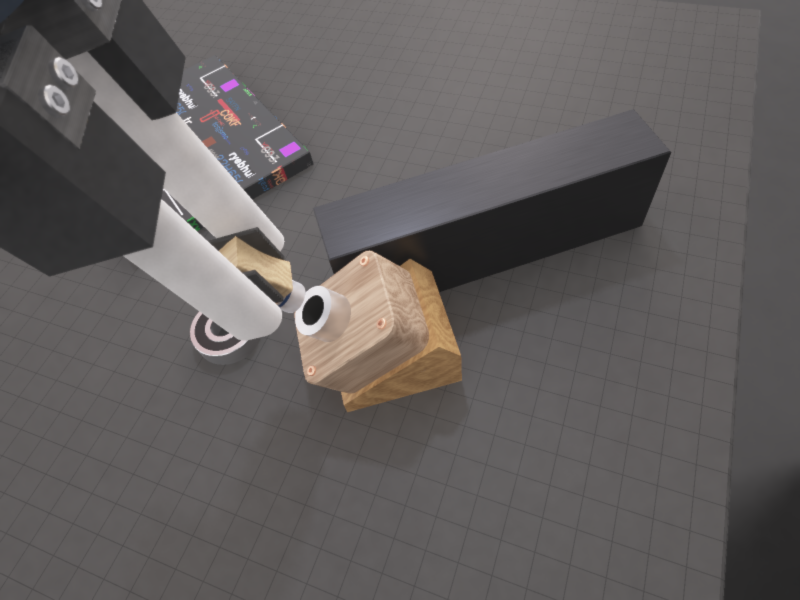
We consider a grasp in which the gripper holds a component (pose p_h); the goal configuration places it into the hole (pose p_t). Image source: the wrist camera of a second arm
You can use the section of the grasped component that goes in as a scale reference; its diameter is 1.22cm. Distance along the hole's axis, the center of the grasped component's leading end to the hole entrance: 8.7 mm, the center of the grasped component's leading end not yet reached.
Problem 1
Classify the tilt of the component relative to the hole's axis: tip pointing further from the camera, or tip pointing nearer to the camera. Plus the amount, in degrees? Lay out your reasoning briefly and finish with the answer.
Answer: Tip at [295, 298]
10 mm back along its center line: [274, 289]
If it were straight, that would be at [275, 290]
The difference has a component of 0.9 px further from the camera
At about 1.55 px/mm, that's 0.9 / 1.55 = 0.6 mm
Its tail end leans asin(0.6 / 10) = 3° that way, so its tip points nearer to the camera
Answer: nearer, 3 degrees
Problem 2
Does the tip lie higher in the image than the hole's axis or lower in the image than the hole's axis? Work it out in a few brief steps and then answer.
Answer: Tip at [295, 298], hole at [312, 310]
Gap along the axis ≈ 8.7 mm
Pushed straight in, it lands at [312, 305]
Its miss has a component of 4.2 px toward the top of the picture
Scale that way ≈ 2.54 px/mm
Offset = 4.2 / 2.54 = 1.7 mm
Answer: higher
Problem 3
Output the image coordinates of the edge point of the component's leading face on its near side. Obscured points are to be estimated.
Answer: [303, 301]
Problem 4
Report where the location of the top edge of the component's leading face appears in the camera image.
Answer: [301, 285]
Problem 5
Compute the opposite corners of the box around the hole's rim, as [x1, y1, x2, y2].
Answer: [301, 295, 324, 325]
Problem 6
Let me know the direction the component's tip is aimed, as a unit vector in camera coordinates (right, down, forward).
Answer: [0.65, 0.33, 0.68]
